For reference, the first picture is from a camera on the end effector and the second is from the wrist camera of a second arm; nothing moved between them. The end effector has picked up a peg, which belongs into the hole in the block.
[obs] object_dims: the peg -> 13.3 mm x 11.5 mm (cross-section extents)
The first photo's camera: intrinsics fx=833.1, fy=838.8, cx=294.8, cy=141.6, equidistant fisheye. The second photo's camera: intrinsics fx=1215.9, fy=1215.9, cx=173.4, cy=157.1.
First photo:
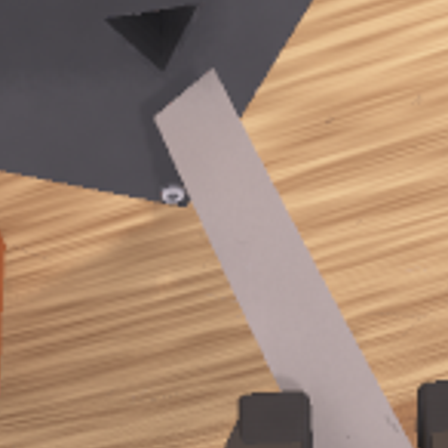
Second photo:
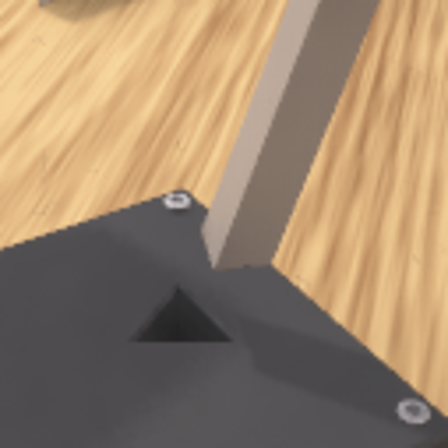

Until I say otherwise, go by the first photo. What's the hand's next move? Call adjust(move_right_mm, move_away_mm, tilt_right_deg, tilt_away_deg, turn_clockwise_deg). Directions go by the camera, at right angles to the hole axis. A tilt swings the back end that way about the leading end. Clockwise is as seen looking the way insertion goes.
adjust(-5.8, -4.6, -16, -9, 33)
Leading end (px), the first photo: [195, 98]
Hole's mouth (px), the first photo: [155, 35]
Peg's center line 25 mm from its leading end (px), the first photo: [255, 220]
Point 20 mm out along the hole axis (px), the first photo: [161, 117]
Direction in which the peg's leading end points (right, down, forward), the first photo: [-0.43, -0.77, 0.48]
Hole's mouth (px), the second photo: [182, 320]
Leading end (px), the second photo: [228, 257]
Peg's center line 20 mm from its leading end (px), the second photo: [269, 151]
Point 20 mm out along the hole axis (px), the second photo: [188, 223]
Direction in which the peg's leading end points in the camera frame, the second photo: [-0.32, 0.87, 0.37]
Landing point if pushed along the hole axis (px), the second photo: [223, 311]
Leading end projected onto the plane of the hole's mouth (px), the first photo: [190, 52]

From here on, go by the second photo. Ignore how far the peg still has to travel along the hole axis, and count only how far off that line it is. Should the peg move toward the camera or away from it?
toward
